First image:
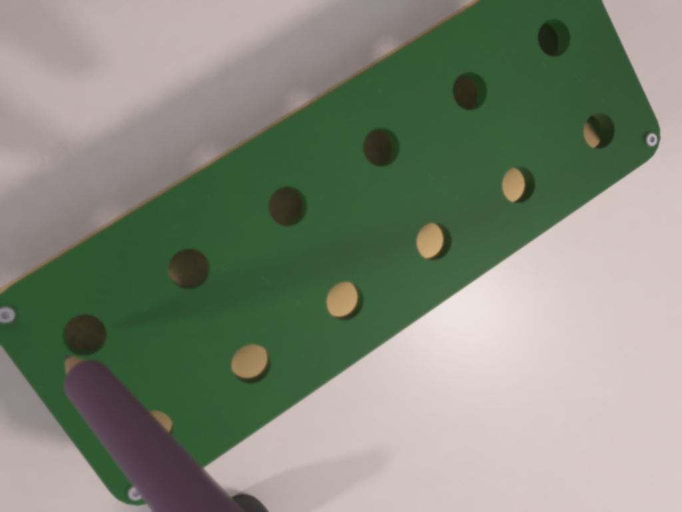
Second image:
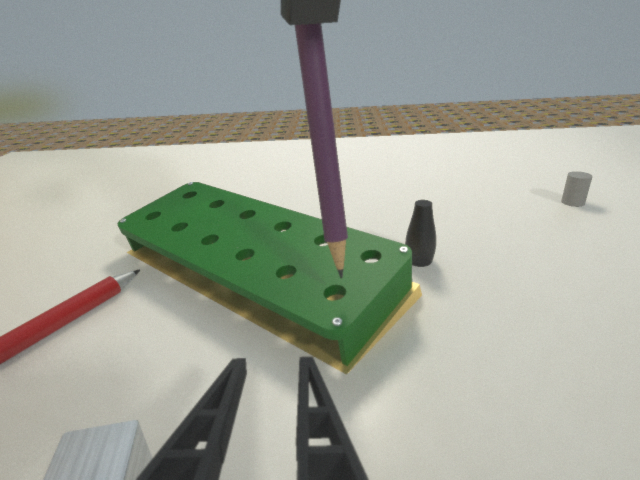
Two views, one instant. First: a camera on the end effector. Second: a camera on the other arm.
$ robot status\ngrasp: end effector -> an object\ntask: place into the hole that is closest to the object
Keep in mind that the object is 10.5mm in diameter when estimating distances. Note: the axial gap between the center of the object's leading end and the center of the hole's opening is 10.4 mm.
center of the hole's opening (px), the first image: (84, 335)
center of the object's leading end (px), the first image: (66, 357)
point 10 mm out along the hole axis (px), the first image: (82, 343)
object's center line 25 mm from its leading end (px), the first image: (95, 391)
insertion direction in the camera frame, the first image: [-0.27, -0.09, 0.96]
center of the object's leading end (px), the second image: (341, 277)
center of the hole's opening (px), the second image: (334, 292)
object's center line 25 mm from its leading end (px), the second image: (334, 224)
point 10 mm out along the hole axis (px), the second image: (332, 276)
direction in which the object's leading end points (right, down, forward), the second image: [0.14, 0.96, 0.26]
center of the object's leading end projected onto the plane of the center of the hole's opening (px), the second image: (343, 294)
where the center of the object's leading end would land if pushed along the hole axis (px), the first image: (70, 347)
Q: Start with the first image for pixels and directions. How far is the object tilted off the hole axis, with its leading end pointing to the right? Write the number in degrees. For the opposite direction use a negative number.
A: -18
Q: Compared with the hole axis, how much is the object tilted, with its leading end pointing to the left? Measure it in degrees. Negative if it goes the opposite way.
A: 18
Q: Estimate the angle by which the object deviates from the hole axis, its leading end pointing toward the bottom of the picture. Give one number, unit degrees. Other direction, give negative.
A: -6
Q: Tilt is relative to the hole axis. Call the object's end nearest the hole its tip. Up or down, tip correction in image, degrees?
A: Down 6°
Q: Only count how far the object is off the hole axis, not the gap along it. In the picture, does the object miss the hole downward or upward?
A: It misses downward in the picture.
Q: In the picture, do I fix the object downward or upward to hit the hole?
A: Fix it upward in the picture.
